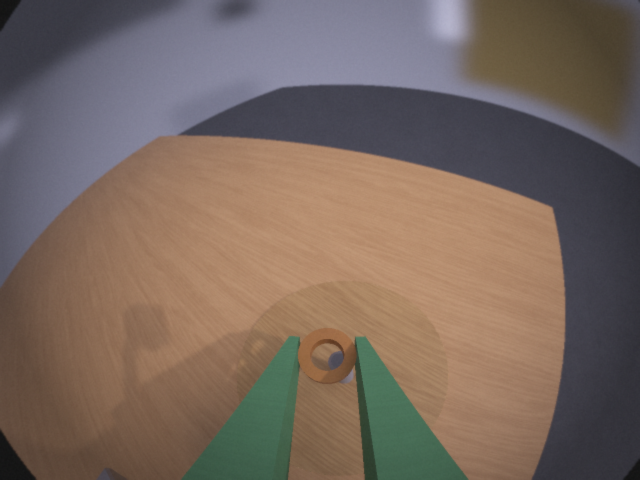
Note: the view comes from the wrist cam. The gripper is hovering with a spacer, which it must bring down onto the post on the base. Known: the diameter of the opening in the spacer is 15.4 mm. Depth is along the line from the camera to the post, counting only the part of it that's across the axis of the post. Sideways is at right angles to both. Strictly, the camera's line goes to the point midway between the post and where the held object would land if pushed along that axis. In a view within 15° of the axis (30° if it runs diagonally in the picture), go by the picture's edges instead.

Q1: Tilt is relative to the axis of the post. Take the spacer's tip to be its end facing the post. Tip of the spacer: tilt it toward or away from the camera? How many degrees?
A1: Toward, 7°

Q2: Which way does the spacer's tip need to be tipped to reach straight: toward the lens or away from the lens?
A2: Toward the lens, by 7°.

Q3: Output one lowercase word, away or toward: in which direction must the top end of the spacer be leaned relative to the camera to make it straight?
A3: away

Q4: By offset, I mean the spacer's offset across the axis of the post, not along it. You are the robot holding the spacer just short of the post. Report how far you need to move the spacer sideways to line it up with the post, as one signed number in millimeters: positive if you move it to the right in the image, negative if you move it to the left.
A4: +5.1 mm
